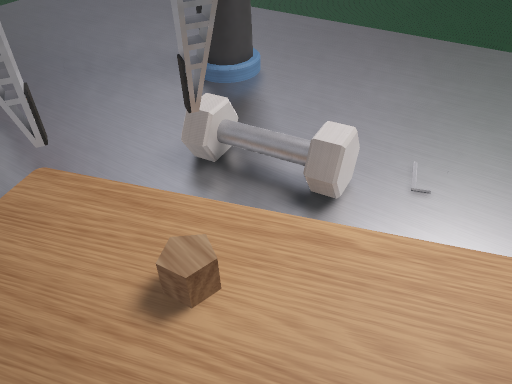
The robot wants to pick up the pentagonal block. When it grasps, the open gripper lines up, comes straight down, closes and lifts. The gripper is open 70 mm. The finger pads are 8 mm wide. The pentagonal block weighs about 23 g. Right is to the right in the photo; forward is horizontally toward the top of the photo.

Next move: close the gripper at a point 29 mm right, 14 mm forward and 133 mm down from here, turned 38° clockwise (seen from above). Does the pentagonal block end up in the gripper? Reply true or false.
true
